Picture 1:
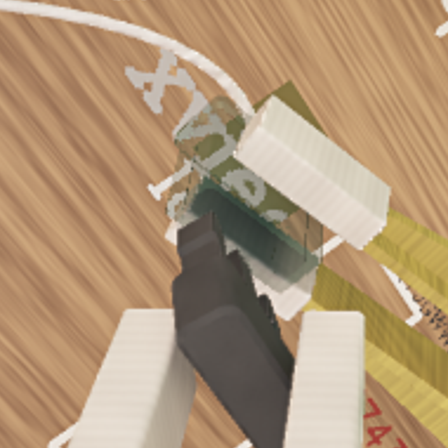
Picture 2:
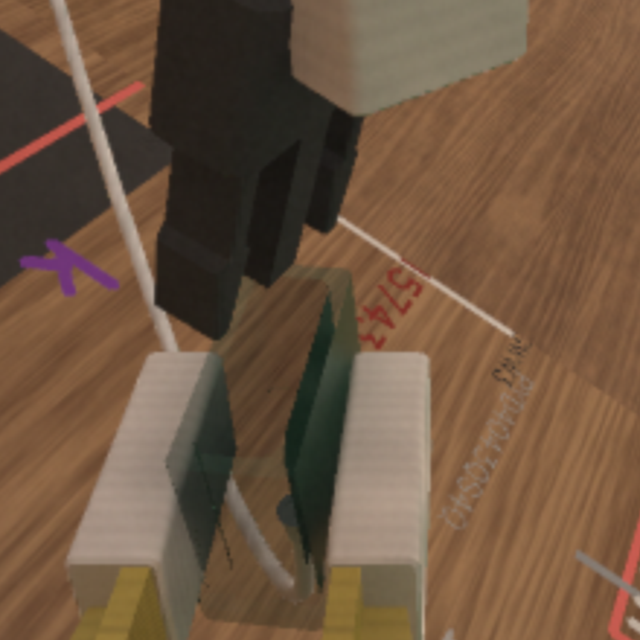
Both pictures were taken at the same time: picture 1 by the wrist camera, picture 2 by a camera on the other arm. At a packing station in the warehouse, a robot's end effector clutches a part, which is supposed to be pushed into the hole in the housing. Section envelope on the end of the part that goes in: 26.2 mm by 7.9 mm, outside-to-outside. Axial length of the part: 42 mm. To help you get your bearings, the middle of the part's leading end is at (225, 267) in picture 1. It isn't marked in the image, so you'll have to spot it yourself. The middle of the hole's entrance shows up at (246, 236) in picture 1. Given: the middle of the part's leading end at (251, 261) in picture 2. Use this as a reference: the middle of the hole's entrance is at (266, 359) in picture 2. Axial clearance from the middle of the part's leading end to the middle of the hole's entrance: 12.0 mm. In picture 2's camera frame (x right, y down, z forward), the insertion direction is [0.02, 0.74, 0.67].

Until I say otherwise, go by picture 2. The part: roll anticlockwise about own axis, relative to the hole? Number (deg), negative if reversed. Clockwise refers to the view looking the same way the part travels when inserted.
-20
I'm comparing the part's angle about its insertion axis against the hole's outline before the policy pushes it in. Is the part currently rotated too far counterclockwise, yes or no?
No.
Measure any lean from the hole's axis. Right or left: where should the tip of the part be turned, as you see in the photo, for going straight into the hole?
right
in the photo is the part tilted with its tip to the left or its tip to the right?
left
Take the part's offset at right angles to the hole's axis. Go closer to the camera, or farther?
Closer.
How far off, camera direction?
3.5 mm too far from the camera.
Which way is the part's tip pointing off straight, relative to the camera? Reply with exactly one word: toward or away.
away
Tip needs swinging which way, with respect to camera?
Toward the camera.
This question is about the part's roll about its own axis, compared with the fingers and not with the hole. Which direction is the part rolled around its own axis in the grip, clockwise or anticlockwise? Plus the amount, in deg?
25° anticlockwise
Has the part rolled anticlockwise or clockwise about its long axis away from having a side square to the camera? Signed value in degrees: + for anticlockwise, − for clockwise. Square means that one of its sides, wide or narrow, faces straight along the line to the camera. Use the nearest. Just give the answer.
-27
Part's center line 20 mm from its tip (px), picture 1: (236, 319)
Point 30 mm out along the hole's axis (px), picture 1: (233, 339)
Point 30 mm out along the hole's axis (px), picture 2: (220, 147)
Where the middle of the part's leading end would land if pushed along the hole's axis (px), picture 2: (266, 337)
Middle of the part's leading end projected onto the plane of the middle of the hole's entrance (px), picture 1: (230, 229)
